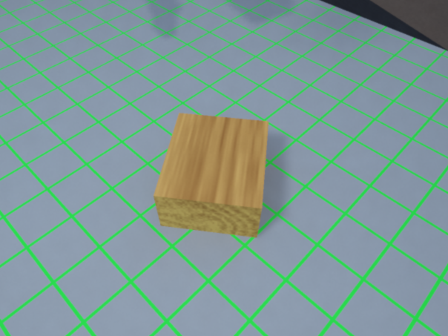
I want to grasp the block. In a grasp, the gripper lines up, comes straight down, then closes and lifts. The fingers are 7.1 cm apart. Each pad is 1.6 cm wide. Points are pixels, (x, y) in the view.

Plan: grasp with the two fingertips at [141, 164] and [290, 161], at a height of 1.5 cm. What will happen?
It's held firmly, and lifts cleanly.
